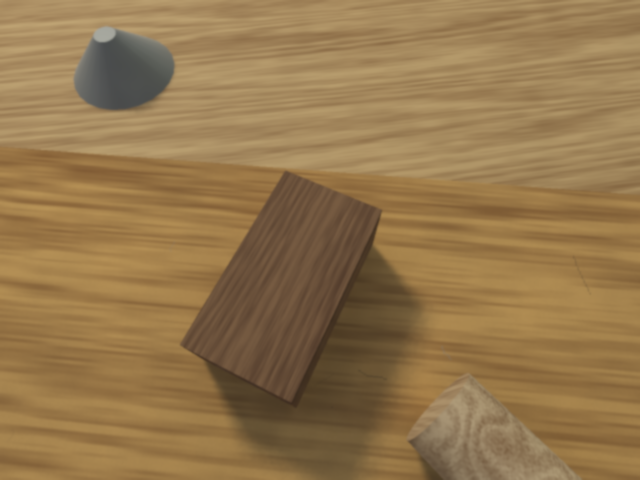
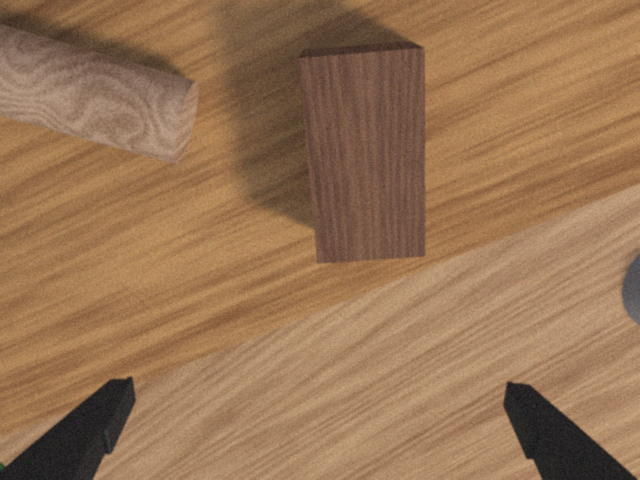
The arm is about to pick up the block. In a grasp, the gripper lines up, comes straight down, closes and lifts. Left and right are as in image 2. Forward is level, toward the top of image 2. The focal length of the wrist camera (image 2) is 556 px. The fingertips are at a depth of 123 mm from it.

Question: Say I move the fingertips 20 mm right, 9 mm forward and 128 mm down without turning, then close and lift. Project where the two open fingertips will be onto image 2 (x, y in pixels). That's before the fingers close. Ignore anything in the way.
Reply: (271, 178) and (463, 180)

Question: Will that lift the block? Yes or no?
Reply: Yes
